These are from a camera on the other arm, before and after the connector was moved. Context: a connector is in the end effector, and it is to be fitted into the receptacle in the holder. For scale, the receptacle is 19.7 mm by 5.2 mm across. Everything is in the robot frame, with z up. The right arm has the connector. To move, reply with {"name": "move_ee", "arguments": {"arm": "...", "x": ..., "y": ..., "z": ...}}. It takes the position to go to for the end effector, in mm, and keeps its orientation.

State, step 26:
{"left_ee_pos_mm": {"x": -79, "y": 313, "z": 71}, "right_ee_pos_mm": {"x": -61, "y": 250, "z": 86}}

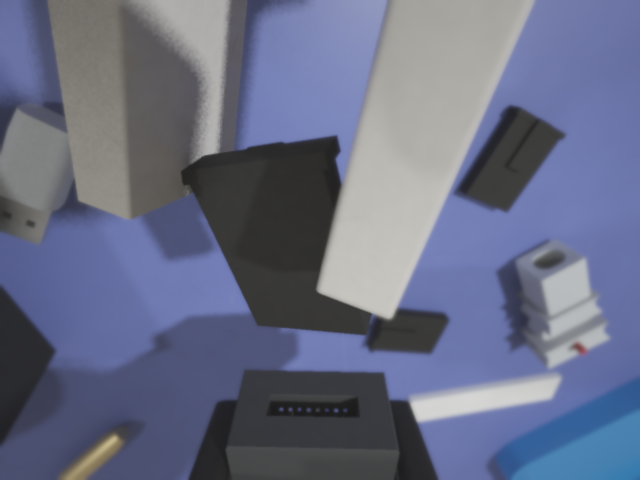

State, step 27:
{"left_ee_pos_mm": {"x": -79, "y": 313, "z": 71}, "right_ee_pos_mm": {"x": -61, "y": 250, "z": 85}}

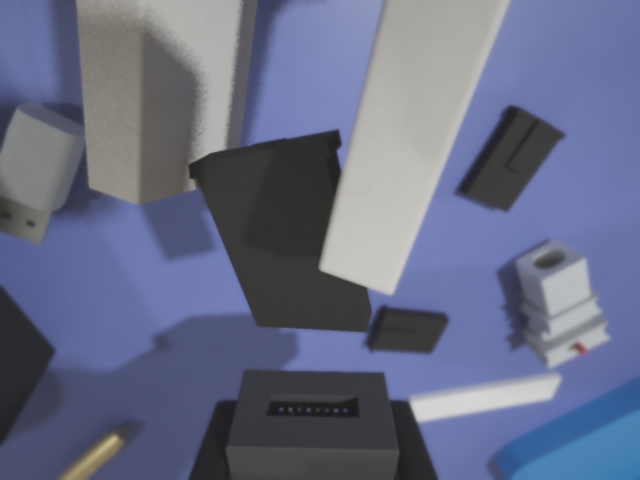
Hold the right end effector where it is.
{"name": "move_ee", "arguments": {"arm": "right", "x": -61, "y": 250, "z": 85}}
